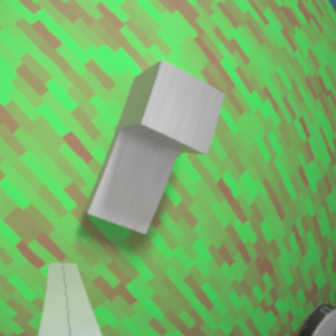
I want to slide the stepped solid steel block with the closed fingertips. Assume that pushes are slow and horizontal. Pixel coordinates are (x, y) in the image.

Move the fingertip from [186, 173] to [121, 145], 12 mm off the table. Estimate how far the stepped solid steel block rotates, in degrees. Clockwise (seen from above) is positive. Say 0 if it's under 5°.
48
